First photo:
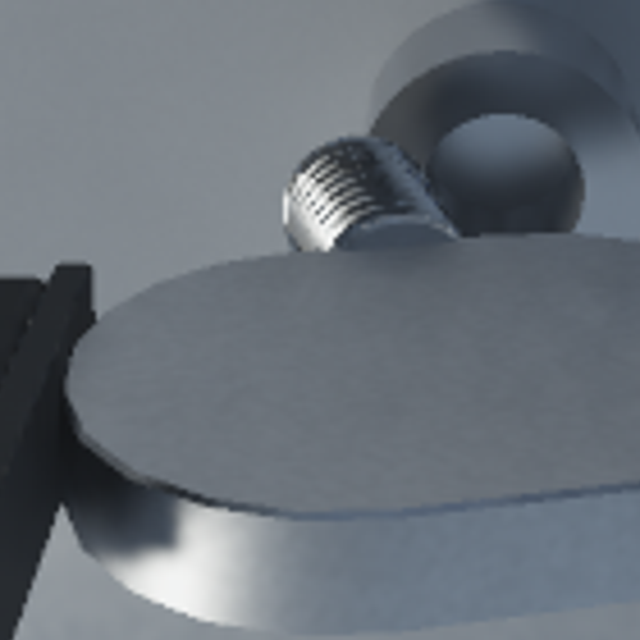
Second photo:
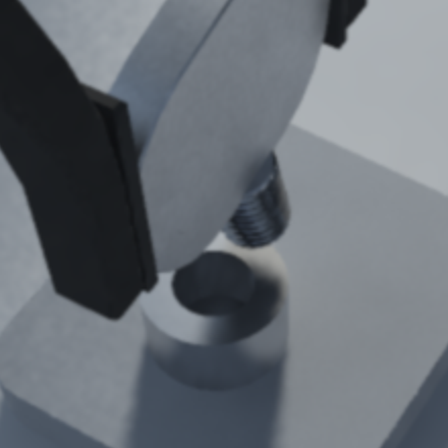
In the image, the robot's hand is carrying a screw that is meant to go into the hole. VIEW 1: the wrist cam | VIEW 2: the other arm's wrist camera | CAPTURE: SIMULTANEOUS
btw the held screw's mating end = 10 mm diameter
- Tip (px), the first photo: [353, 202]
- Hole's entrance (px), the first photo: [503, 191]
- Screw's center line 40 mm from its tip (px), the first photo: [522, 530]
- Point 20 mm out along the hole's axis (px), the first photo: [508, 326]
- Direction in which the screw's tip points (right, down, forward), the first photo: [-0.25, -0.20, 0.95]
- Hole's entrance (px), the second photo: [213, 283]
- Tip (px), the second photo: [255, 217]
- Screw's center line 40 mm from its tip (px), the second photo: [192, 28]
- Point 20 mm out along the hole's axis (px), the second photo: [202, 178]
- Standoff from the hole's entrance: 3.6 mm
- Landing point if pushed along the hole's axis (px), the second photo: [256, 234]
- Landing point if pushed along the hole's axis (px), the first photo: [356, 181]

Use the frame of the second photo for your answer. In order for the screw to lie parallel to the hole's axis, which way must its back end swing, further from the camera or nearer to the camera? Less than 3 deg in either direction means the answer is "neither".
Further

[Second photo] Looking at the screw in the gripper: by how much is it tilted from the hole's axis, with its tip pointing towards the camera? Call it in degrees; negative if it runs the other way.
-12

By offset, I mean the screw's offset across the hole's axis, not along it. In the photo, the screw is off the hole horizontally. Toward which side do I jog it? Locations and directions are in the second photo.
The left side

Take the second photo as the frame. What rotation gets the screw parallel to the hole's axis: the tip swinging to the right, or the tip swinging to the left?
Left

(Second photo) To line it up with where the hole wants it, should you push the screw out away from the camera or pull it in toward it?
Pull in
